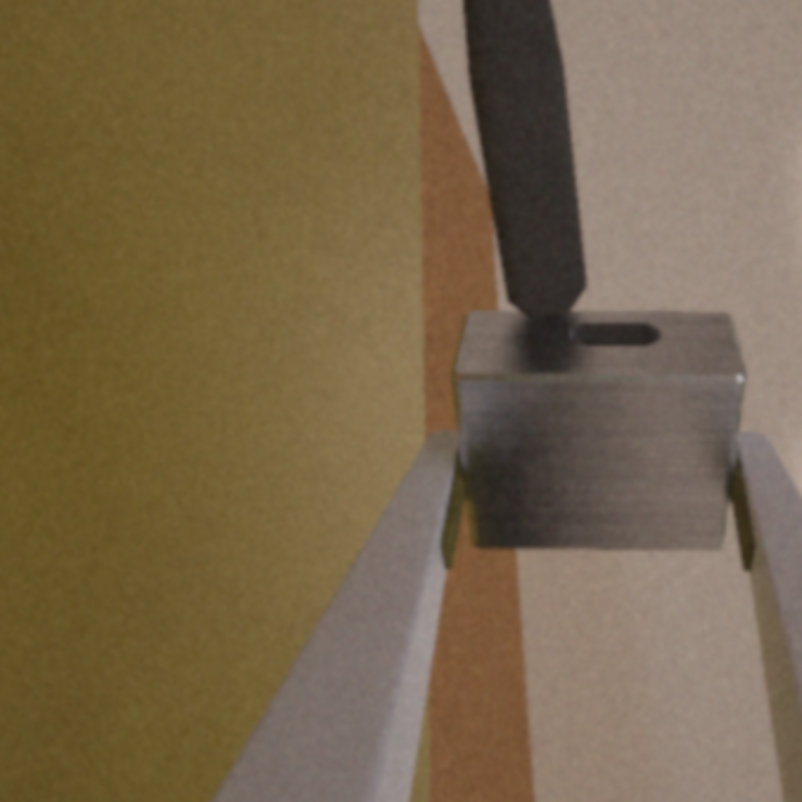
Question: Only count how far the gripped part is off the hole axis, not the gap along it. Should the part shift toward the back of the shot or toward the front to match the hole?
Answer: Toward the front

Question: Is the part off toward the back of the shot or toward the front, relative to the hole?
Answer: Toward the back

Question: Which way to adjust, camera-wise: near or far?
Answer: Near.

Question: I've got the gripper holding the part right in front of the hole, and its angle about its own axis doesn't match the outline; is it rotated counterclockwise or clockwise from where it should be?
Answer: It's rotated 17.4° counterclockwise from where it should be.

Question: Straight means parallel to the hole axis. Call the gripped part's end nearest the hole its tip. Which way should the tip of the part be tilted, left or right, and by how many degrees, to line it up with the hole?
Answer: Left, 5.2 degrees

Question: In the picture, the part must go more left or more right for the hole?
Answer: More right
